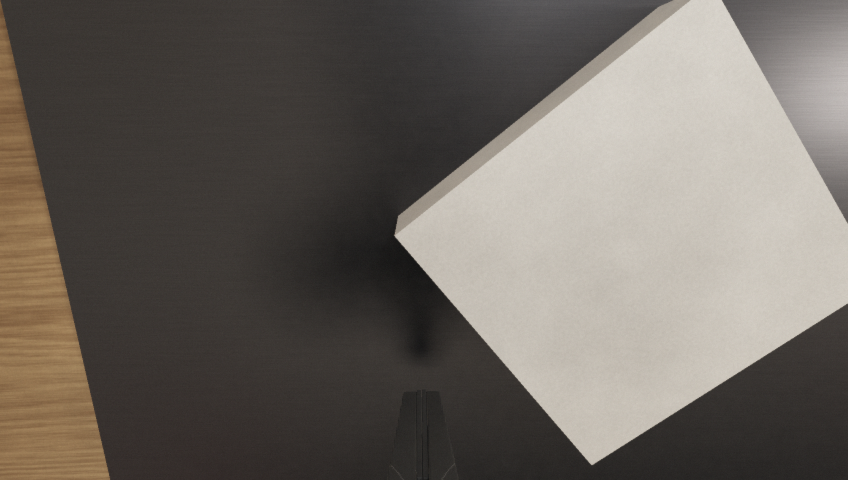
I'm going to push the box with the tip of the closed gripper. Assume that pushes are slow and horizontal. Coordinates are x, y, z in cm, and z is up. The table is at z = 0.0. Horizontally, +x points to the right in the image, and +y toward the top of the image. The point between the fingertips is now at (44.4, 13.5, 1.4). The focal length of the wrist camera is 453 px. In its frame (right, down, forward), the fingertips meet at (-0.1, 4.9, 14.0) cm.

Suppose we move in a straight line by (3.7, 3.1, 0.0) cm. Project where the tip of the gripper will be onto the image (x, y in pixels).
(549, 307)

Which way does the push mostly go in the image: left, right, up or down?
right

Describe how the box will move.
It slides along with almost no turn.
